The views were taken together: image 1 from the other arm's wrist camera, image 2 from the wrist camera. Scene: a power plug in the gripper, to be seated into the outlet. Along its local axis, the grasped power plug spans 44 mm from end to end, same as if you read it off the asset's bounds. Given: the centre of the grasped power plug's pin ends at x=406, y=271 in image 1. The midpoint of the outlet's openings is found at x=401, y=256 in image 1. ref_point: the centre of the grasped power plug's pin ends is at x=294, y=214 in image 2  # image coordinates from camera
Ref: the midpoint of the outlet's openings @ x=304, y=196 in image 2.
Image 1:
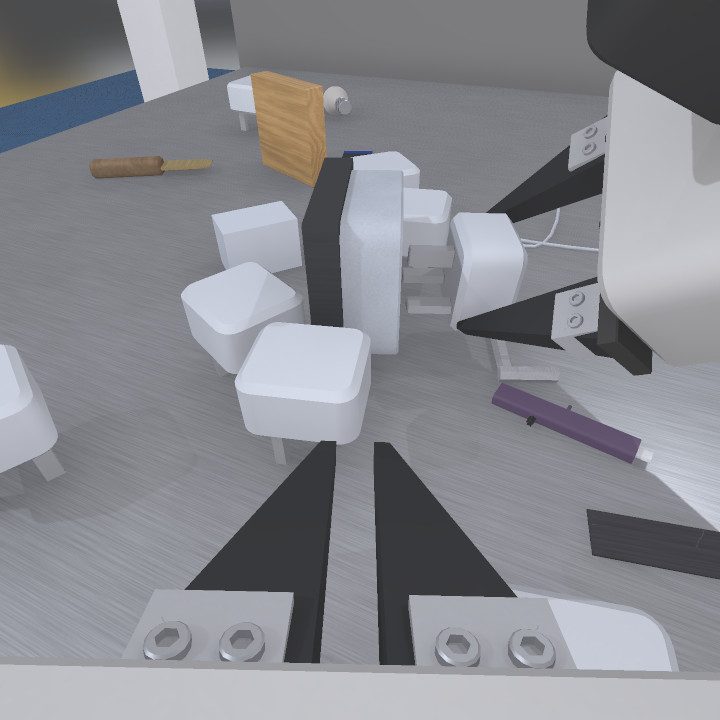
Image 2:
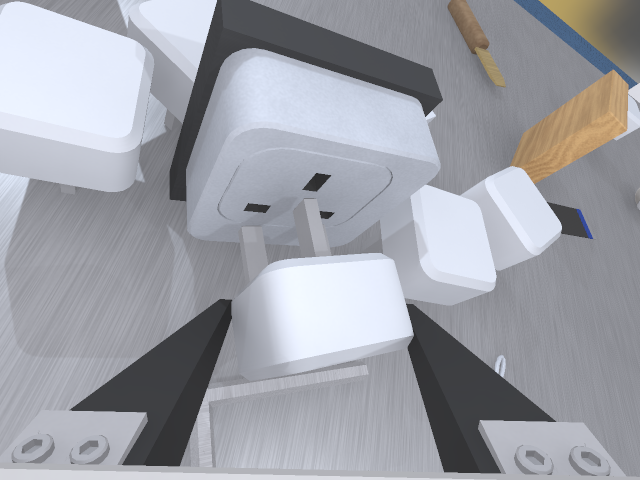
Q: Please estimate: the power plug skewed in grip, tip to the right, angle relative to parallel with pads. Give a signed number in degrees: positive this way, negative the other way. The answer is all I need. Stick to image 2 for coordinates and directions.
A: -13
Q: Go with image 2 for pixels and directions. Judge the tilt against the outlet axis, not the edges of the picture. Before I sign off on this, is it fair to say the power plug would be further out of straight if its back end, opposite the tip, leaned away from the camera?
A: Yes
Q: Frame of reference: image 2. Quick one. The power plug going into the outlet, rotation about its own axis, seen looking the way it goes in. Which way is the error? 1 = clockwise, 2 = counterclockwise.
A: 2
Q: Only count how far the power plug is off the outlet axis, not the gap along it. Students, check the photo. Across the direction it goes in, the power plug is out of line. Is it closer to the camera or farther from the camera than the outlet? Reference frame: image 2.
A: Farther
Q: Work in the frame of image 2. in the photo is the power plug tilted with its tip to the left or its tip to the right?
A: left
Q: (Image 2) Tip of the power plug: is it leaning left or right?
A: Left.
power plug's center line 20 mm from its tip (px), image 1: x=453, y=272
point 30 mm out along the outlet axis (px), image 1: x=474, y=257
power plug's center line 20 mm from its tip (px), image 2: x=306, y=279
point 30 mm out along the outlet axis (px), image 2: x=320, y=297
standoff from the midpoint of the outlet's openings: 2.4 mm
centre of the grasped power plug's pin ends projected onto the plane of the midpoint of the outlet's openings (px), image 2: x=293, y=207
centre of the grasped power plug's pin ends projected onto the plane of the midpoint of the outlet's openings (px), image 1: x=400, y=270
